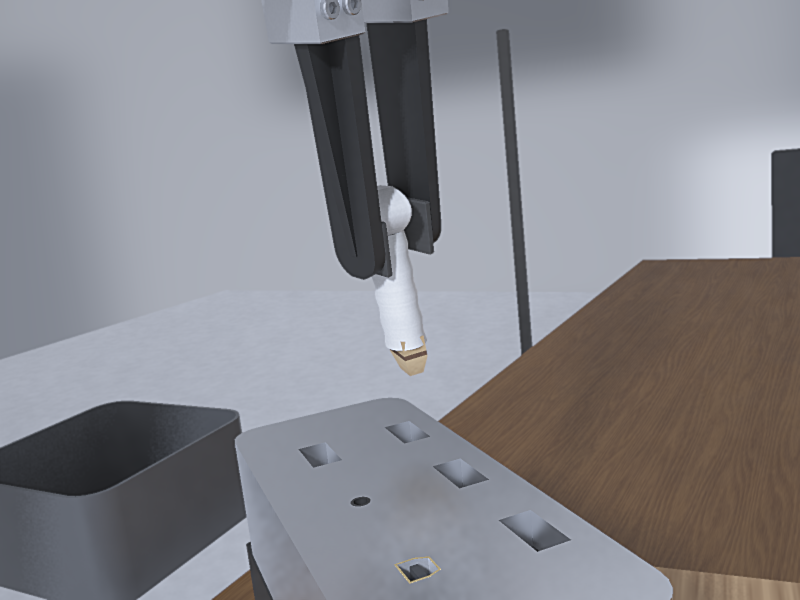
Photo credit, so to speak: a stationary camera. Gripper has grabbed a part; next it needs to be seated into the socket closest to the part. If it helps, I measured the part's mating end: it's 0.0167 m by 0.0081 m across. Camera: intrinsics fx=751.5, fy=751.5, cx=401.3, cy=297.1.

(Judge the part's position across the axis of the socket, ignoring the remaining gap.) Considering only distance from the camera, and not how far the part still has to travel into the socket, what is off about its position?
It is too far from the camera

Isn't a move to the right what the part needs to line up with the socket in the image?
No

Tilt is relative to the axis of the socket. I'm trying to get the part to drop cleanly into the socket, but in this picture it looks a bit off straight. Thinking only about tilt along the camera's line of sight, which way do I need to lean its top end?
Away from the camera

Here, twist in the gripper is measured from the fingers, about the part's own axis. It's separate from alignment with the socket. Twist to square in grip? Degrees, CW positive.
-26°

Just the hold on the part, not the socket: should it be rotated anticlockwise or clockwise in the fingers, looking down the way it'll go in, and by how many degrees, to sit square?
Anticlockwise, 26°

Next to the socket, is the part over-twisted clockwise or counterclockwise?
clockwise

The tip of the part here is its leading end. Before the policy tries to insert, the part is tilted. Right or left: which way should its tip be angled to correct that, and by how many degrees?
Left, 5 degrees

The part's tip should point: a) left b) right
a

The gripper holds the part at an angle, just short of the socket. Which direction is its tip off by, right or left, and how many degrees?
Right, 5 degrees
